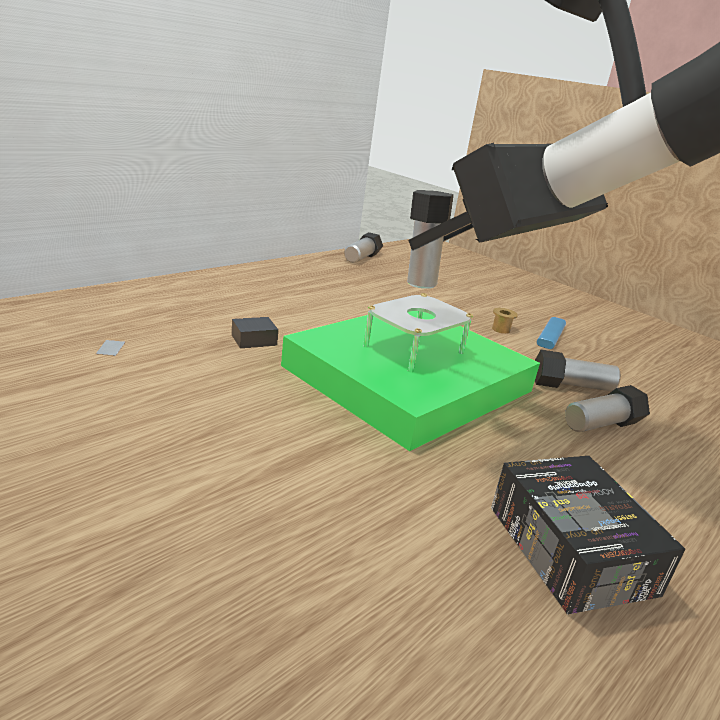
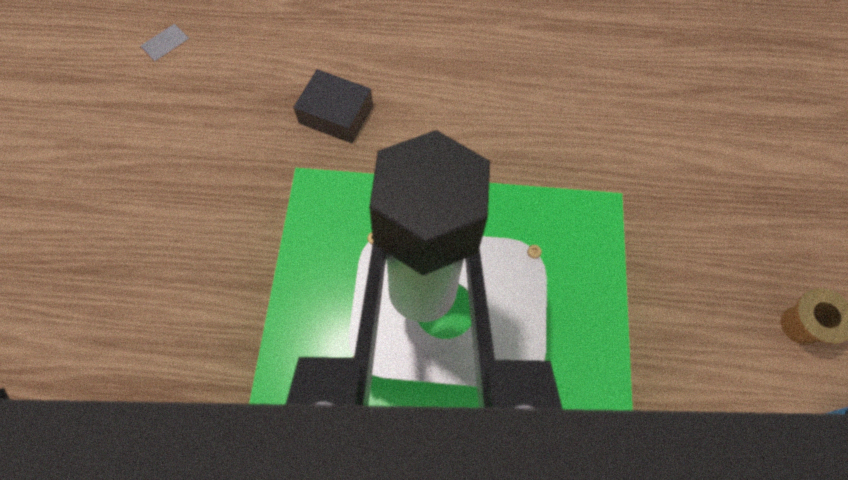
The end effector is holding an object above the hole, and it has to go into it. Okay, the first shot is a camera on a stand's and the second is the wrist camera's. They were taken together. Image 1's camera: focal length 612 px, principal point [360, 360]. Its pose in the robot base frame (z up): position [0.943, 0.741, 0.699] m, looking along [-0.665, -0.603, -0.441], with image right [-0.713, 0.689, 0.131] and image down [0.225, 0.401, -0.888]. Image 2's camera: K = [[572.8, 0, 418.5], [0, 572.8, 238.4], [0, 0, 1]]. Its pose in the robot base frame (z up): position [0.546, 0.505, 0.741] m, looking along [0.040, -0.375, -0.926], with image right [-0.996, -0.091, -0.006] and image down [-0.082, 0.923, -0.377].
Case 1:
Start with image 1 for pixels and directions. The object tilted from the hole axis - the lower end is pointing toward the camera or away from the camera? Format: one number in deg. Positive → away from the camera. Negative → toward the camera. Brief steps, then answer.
If it were straight, the object would be seen about 72° from end-on
It's seen about 76° from end-on
Its upper end leans 76 - 72 = 4° away from the camera, so its lower end points toward the camera
Answer: -4
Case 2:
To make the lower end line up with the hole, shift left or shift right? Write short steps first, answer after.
Lower end at [421, 285], hole at [421, 313]
Gap along the axis ≈ 28.3 mm
Pushed straight in, it lands at [416, 316]
Its miss has a component of 4.8 px left
Scale that way ≈ 1.16 px/mm
Offset = 4.8 / 1.16 = 4.1 mm
Answer: Right
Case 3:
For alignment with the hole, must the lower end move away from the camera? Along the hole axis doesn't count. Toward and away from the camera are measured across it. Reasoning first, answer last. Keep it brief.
Image 1: lower end at [421, 285], hole at [421, 313]
Image 2: lower end at [422, 291], hole at [445, 308]
Let g be the gap along the axis, d the offset away from image 1's camera, and s the offset to the right in image 1
s ≈ -4.2 mm
In image 1 it looks 23.3 mm out along the axis: 0.93 g + 0.36 d = 23.3
In image 2 it looks -9.4 mm across the axis (right is positive): 0.76 d + 0.65 s = -9.4
Solving: g = 28.5 mm, d = -8.8 mm
Answer: Yes
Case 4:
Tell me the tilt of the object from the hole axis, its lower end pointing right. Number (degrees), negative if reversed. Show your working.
Lower end at [421, 285]
50 mm back along its center line: [429, 225]
If it were straight, that would be at [432, 226]
The difference has a component of 3.5 px left
At about 1.25 px/mm, that's 3.5 / 1.25 = 2.8 mm
Its upper end leans asin(2.8 / 50) = 3° that way, so its lower end points right
Answer: 3
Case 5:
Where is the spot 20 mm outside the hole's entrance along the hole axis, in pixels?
[425, 291]
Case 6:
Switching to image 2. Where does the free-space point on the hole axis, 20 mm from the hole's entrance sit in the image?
[447, 295]
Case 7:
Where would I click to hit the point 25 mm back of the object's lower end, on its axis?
[424, 263]
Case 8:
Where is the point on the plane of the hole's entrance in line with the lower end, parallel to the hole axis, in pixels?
[422, 311]
